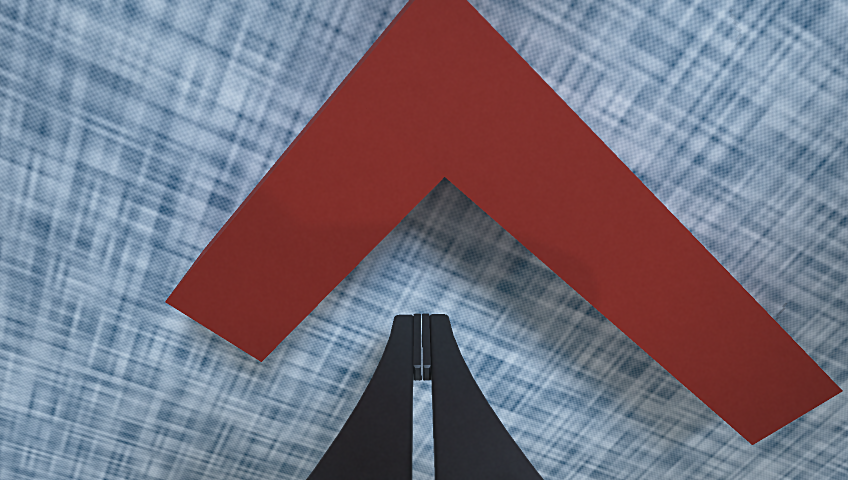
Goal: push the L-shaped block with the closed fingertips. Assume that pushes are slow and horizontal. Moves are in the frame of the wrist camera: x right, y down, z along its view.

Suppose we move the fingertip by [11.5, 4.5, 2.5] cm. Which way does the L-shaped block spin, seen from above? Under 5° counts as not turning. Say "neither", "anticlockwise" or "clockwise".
neither

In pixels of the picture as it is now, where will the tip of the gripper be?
[810, 458]
